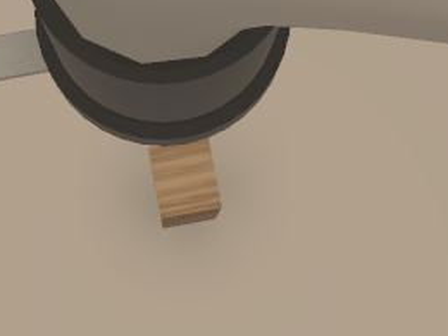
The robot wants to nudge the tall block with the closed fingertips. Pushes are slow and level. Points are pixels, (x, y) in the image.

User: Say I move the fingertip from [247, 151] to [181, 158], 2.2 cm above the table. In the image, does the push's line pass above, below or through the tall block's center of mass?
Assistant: Above it

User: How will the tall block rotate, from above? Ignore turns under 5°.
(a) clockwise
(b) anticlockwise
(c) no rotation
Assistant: b
